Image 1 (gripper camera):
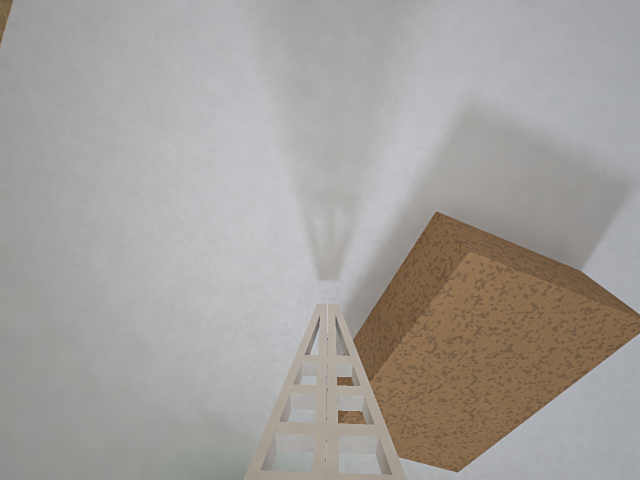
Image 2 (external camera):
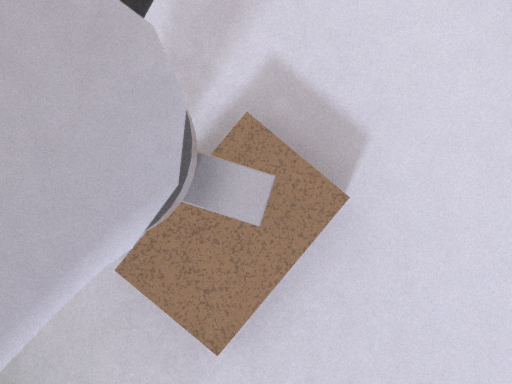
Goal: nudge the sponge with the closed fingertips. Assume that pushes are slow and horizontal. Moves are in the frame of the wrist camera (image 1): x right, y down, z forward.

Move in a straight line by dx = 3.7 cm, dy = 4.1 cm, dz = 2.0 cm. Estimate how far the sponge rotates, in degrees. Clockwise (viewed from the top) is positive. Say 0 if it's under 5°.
-32

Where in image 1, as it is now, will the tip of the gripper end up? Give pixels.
(401, 381)

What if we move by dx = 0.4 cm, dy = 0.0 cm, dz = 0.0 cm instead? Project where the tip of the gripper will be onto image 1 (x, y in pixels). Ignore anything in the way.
(337, 308)

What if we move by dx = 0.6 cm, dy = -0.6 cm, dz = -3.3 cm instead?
(351, 315)
